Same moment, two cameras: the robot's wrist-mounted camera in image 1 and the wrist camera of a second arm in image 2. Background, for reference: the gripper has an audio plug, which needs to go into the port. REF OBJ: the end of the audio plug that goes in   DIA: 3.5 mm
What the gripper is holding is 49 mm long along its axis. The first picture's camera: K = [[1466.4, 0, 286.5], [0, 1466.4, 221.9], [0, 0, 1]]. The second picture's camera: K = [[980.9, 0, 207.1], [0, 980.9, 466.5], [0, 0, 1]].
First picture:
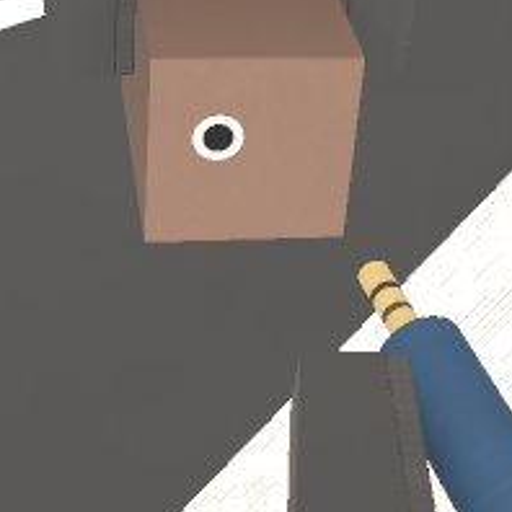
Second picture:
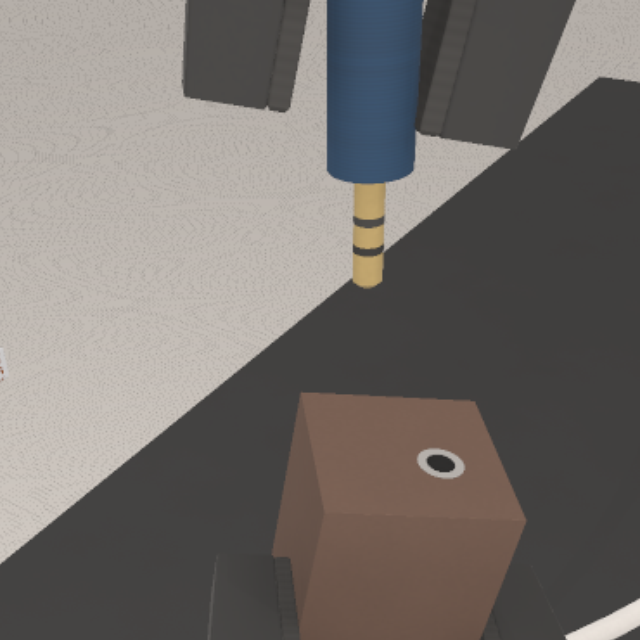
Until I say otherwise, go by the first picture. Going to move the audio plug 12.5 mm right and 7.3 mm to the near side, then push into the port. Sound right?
No. That move goes the wrong way. Swing the audio plug's rear end 8° left and 5° to the near side, pivoting on its tip. Shift the audio plug 12.5 mm left and 7.3 mm to the near side. Then guide it straight in.
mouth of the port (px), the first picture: [218, 137]
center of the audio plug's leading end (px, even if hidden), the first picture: [371, 270]
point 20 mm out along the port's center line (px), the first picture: [240, 230]
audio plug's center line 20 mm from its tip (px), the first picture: [442, 389]
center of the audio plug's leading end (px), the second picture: [367, 283]
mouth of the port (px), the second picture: [440, 463]
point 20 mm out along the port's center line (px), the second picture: [479, 334]
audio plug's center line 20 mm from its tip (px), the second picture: [371, 112]
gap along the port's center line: 24.4 mm
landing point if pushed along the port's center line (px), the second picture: [332, 445]
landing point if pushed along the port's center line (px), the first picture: [330, 155]
